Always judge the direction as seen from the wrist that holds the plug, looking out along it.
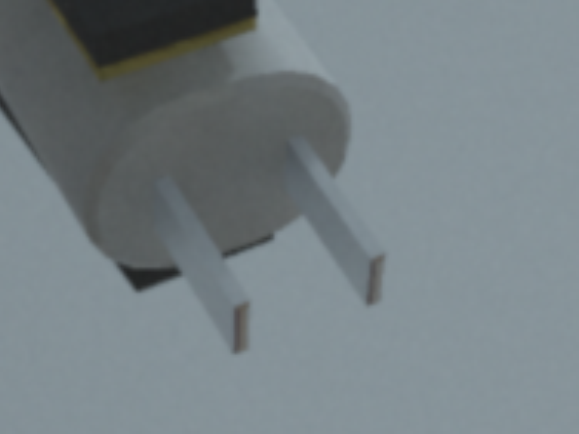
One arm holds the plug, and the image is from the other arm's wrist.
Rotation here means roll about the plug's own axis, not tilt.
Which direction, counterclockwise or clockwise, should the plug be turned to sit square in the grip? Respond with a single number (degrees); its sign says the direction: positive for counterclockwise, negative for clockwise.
-4
